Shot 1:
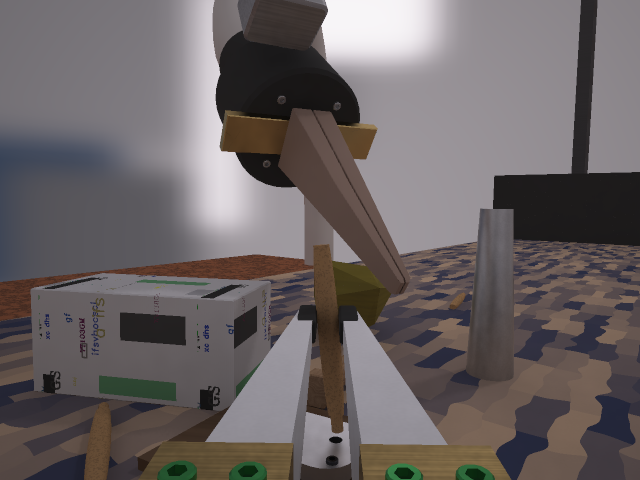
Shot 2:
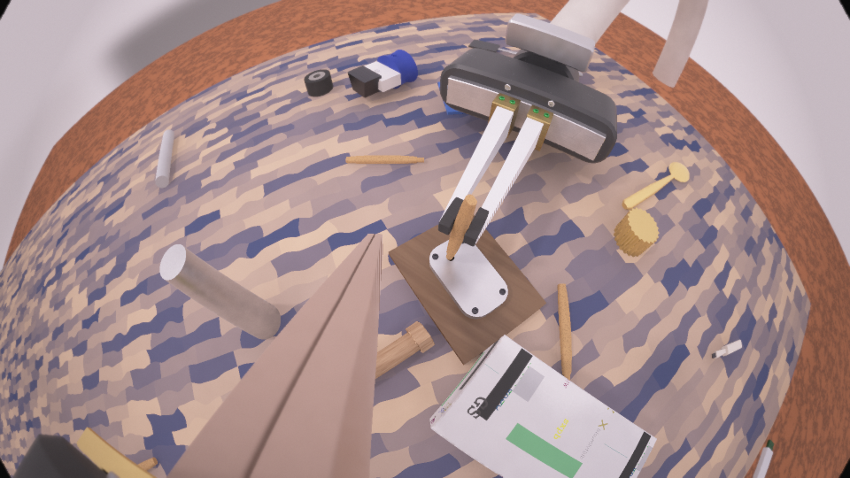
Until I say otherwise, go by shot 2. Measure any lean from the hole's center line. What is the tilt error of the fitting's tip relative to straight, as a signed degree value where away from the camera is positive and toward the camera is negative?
+4.1°
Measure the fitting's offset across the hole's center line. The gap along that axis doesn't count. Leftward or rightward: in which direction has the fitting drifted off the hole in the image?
Leftward
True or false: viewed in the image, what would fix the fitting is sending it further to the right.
True
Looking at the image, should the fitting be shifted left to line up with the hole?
No
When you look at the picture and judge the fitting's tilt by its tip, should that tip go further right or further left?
The tip should go further right.
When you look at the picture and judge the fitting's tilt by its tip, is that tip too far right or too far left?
The tip is too far left.
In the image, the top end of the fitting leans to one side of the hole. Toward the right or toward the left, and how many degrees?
Toward the right, 4.9°
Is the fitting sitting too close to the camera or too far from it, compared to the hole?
Too close
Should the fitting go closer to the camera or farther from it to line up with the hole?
Farther
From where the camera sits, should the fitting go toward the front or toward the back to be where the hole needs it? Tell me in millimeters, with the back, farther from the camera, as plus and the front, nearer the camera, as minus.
+1.0 mm
